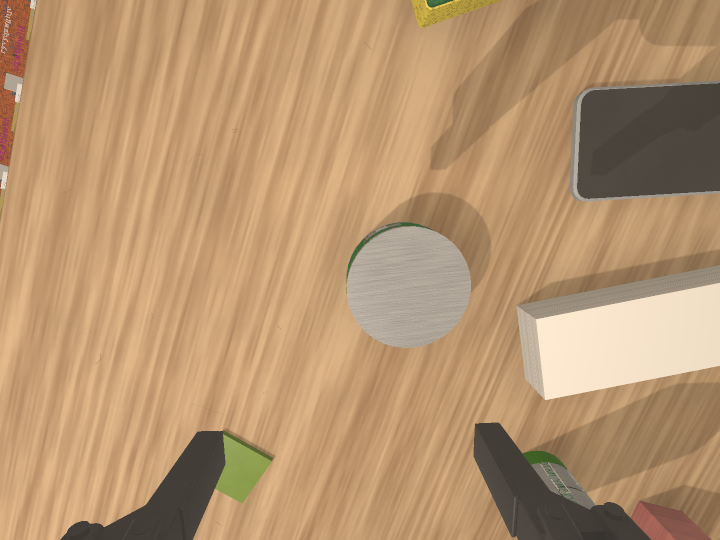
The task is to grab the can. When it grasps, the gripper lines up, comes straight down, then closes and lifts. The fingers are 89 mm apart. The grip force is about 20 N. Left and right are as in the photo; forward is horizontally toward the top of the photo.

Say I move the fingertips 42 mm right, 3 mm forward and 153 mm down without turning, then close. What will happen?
It's held firmly, and lifts cleanly.
